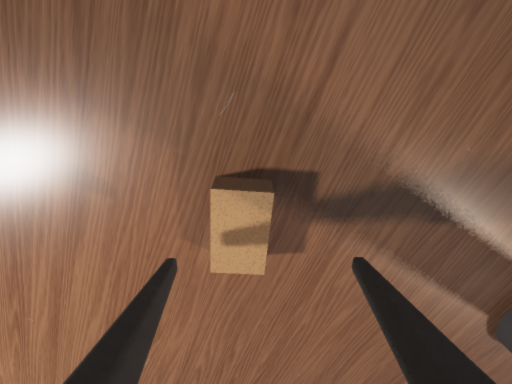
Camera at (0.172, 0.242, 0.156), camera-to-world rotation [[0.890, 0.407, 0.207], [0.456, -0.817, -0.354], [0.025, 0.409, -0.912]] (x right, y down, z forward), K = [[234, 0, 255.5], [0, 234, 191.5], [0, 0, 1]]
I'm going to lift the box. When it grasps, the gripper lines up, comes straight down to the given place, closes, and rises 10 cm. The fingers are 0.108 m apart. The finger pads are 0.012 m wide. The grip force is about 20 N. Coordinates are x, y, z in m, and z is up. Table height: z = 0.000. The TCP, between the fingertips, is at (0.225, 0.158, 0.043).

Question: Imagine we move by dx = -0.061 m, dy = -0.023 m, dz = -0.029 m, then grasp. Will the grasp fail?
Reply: Yes

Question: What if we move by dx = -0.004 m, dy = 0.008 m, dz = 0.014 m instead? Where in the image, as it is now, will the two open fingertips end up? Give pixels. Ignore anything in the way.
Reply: (167, 269) and (366, 267)

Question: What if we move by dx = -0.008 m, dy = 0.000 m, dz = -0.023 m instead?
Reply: (174, 237) and (329, 236)

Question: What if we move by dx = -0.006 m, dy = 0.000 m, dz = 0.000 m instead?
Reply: (167, 260) and (344, 259)

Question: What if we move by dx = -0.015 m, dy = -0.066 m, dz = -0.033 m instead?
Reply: (144, 287) and (275, 285)

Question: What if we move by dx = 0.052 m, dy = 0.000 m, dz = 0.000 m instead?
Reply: (253, 291) and (414, 289)

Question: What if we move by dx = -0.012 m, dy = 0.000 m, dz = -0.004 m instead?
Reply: (159, 252) and (333, 251)

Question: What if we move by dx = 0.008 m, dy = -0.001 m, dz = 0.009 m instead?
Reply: (185, 281) and (368, 279)
